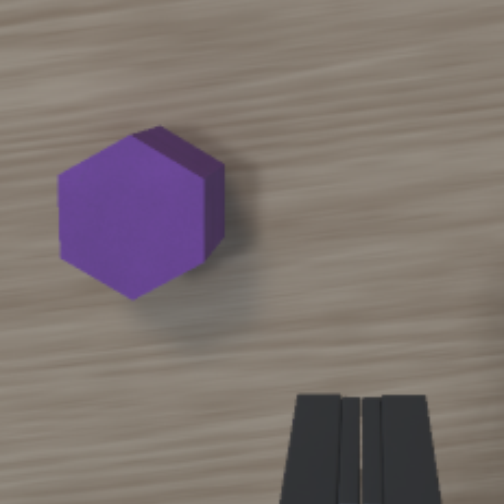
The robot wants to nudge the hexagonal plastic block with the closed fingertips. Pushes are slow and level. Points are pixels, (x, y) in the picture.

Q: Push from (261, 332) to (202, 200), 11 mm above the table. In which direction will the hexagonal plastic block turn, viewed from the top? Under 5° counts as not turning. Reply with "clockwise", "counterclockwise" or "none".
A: counterclockwise
